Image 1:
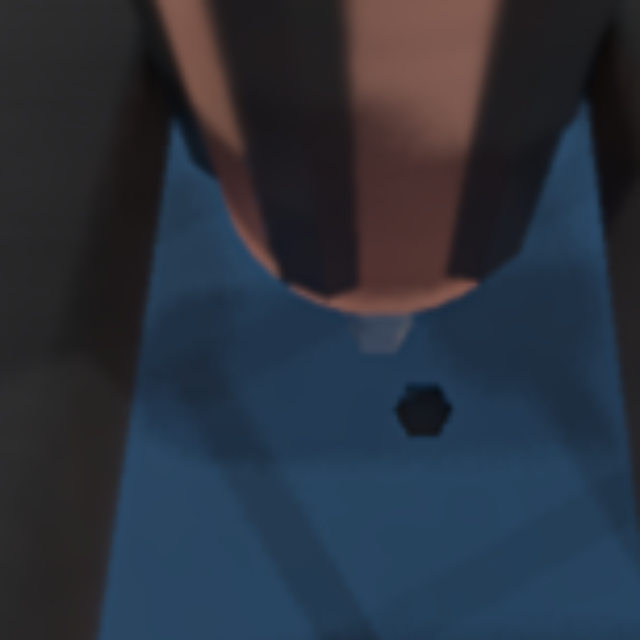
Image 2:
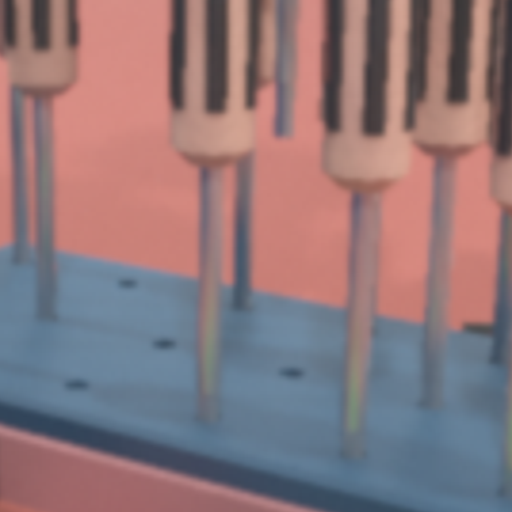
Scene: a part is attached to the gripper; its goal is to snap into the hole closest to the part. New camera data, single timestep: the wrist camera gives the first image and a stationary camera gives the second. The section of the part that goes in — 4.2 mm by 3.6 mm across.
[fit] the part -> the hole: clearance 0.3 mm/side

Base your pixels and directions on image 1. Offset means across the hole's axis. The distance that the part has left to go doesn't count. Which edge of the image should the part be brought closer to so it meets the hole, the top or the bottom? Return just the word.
bottom
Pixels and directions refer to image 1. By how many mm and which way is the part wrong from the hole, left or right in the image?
4 mm left
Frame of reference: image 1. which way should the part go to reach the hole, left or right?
right
